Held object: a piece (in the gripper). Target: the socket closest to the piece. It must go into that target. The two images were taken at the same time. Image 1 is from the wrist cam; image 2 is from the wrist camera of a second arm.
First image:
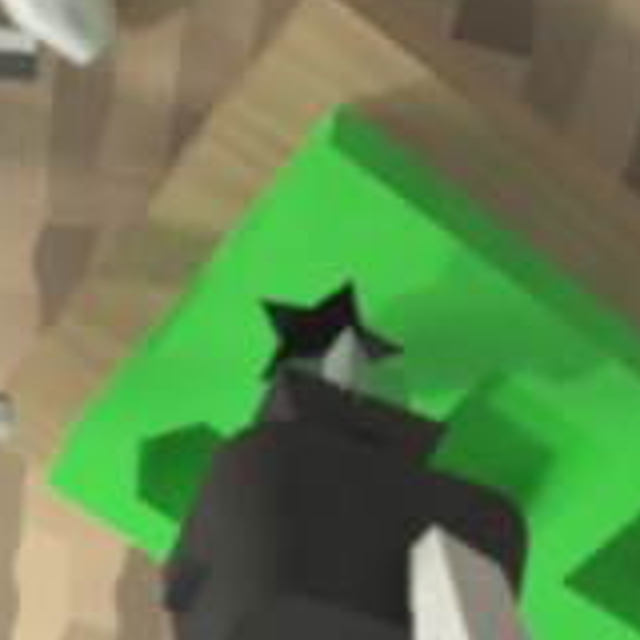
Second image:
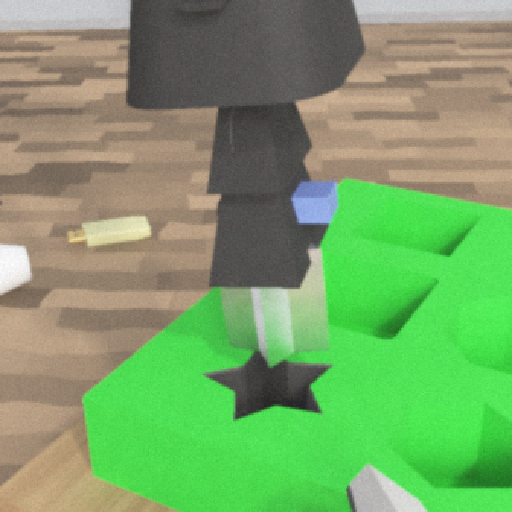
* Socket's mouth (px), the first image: x=324, y=345
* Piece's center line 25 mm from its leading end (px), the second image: x=270, y=235

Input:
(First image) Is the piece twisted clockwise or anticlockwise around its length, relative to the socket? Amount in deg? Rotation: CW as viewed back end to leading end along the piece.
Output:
15 degrees anticlockwise

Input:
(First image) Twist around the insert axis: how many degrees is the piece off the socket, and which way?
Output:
15°, counterclockwise
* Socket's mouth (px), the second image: x=270, y=381
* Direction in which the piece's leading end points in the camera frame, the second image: [0.13, 0.90, 0.42]
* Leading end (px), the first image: x=343, y=382
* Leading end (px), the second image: x=282, y=341
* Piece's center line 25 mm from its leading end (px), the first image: x=343, y=449
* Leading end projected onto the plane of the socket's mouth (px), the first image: x=346, y=361

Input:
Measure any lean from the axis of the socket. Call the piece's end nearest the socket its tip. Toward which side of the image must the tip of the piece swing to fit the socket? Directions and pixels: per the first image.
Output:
Right

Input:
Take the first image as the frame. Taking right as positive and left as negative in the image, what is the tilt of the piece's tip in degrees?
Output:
-4°
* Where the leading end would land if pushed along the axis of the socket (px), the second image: x=282, y=369
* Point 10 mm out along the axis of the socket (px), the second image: x=270, y=343

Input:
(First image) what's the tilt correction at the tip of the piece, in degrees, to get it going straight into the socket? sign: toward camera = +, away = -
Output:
+6°

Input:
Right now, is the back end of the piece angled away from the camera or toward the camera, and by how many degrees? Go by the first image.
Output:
Toward the camera, 6 degrees

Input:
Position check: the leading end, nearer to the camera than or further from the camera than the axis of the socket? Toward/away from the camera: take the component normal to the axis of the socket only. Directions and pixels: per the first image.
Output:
Further

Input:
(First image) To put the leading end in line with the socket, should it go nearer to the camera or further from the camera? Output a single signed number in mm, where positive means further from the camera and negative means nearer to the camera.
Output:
-2.7

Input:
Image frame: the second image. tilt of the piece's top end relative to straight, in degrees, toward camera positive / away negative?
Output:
-4°

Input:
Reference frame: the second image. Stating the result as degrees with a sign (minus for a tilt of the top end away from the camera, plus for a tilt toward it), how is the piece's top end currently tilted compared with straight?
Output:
-4°
